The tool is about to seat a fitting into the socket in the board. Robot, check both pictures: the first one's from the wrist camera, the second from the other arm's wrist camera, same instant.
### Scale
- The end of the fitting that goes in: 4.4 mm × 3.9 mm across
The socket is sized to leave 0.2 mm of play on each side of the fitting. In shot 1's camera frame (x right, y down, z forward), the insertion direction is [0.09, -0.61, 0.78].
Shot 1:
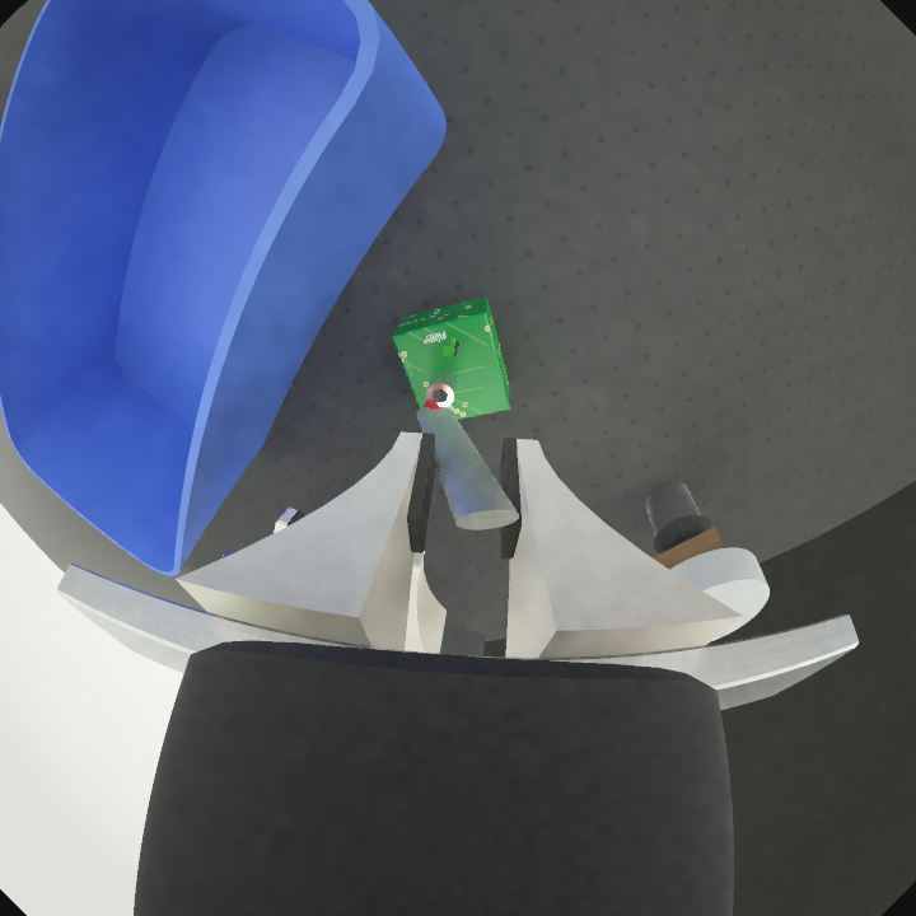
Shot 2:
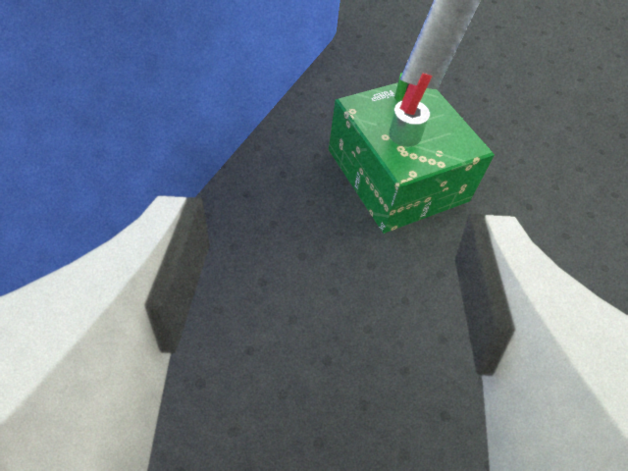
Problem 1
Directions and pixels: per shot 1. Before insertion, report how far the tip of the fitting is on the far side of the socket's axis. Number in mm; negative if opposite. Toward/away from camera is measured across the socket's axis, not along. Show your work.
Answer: Shot 1: tip at (430, 405), socket at (440, 395)
Shot 2: tip at (407, 110), socket at (412, 111)
Let g be the gap along the axis, d the offset away from shot 1's camera, and s the offset to the right in shot 1
s ≈ -1.9 mm
In shot 1 it looks 3.4 mm out along the axis: 0.5 g + 0.87 d + 0.01 s = 3.4
In shot 2 it looks 0.0 mm out along the axis: 0.77 g - 0.62 d + 0.14 s = 0.0
Solving: g = 2.4 mm, d = 2.6 mm
=> +2.6
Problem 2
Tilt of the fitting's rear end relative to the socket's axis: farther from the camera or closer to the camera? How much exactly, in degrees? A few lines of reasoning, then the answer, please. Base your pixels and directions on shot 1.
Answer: Tip at (430, 405)
50 mm back along its center line: (470, 483)
If it were straight, that would be at (394, 538)
The difference has a component of 57.6 px closer to the camera
At about 3.76 px/mm, that's 57.6 / 3.76 = 15.3 mm
Its rear end leans asin(15.3 / 50) = 18° that way, so its tip points farther from the camera
=> 18° closer
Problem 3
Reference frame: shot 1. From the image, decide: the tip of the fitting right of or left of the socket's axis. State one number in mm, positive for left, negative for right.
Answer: +1.9
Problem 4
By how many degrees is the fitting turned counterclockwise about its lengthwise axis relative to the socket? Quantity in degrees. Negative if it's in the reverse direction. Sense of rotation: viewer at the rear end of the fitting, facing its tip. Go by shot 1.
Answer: -18
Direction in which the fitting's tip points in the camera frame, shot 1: [-0.19, -0.39, 0.90]
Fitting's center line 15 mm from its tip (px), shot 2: (435, 48)
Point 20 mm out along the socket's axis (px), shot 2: (434, 38)
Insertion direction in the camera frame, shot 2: [-0.07, 0.57, 0.82]
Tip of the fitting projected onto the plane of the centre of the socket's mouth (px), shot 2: (404, 118)
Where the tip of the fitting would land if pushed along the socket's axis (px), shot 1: (431, 401)
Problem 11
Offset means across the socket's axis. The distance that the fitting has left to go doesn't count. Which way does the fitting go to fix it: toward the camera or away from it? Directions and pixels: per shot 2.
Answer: Away from the camera, 3.0 mm.
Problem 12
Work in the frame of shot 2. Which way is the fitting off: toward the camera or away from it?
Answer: Toward the camera, 3.0 mm.
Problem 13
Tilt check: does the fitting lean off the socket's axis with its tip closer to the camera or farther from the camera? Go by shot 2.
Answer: Closer
